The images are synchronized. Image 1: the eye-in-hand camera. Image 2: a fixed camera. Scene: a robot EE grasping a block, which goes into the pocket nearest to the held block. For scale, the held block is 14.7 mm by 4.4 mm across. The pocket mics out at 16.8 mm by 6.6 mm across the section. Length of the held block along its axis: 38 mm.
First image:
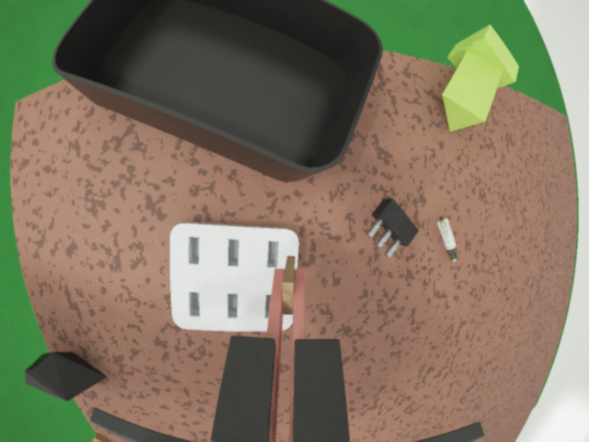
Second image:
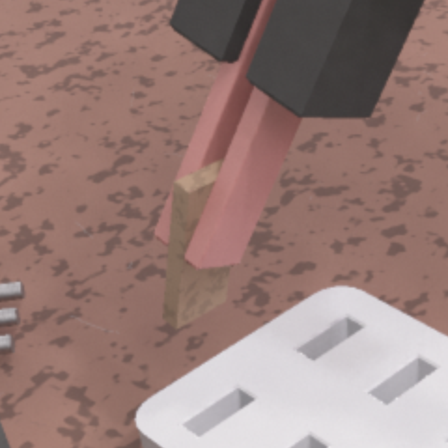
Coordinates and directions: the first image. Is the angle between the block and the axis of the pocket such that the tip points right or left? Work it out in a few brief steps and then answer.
Tip at (291, 268)
30 mm back along its center line: (288, 291)
If it were straight, that would be at (306, 284)
The difference has a component of 17.5 px left
At about 2.25 px/mm, that's 17.5 / 2.25 = 7.8 mm
Its back end leans asin(7.8 / 30) = 15° that way, so its tip points right
Answer: Right
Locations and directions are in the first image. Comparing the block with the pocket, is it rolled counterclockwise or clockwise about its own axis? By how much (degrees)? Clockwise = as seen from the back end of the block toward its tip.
Counterclockwise, 4°
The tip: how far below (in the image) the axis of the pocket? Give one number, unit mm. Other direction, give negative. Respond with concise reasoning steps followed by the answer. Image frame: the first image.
Tip at (291, 268), pocket at (273, 254)
Gap along the axis ≈ 23.7 mm
Pushed straight in, it lands at (282, 259)
Its miss has a component of 5.5 px down in the image
Scale that way ≈ 1.56 px/mm
Offset = 5.5 / 1.56 = 3.5 mm
Answer: 3.5
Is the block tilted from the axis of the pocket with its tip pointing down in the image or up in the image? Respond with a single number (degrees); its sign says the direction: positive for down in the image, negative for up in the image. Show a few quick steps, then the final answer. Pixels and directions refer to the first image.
Tip at (291, 268)
30 mm back along its center line: (288, 291)
If it were straight, that would be at (306, 284)
The difference has a component of 6.3 px down in the image
At about 2.18 px/mm, that's 6.3 / 2.18 = 2.9 mm
Its back end leans asin(2.9 / 30) = 6° that way, so its tip points up in the image
Answer: -6
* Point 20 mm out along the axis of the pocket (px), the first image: (278, 261)
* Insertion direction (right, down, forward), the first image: [-0.27, -0.04, 0.96]
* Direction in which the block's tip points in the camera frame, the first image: [-0.01, -0.14, 0.99]
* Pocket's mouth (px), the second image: (218, 410)
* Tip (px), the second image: (194, 310)
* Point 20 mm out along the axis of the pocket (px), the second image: (203, 341)
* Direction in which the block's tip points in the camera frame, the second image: [-0.18, 0.69, 0.70]
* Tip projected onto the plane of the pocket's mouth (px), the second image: (212, 392)
